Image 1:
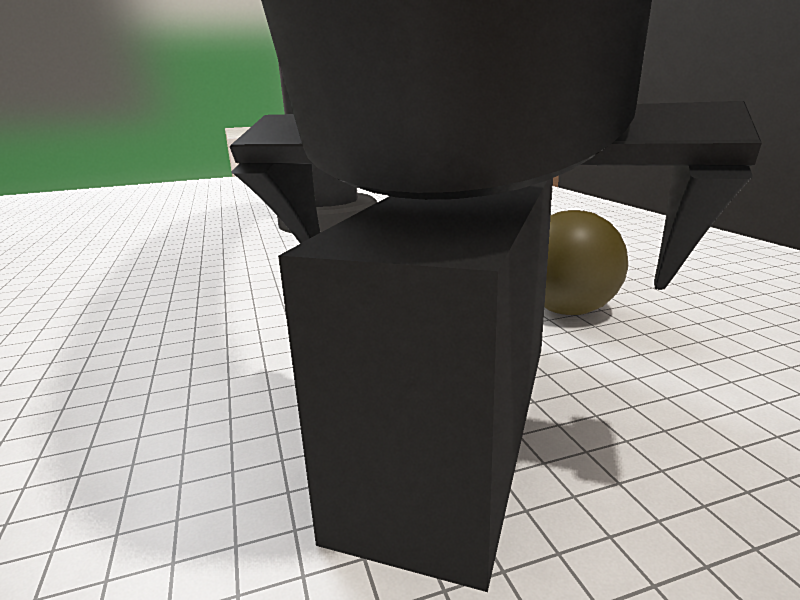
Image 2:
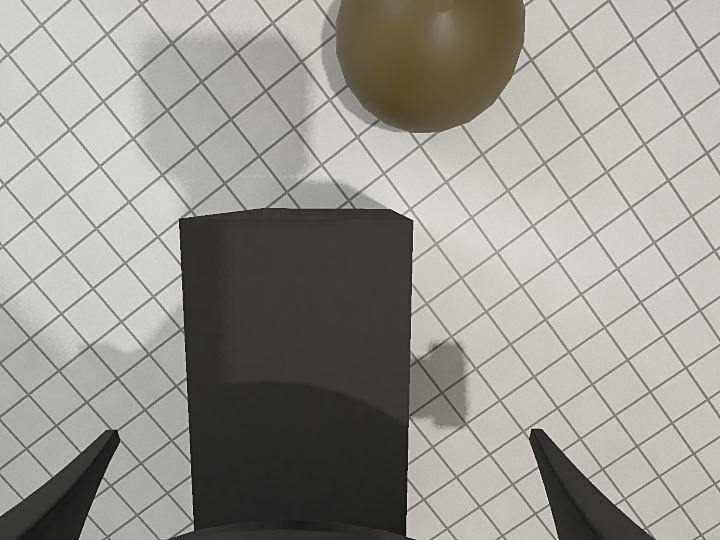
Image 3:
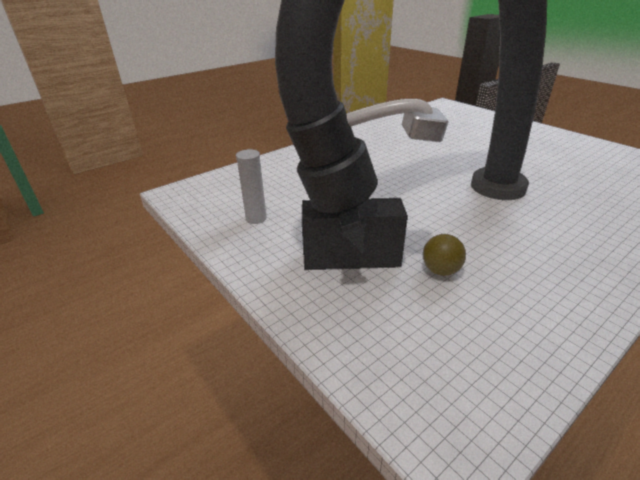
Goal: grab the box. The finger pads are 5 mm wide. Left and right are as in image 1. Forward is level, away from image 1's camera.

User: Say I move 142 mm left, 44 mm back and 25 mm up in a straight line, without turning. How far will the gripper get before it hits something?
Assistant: About 43 mm
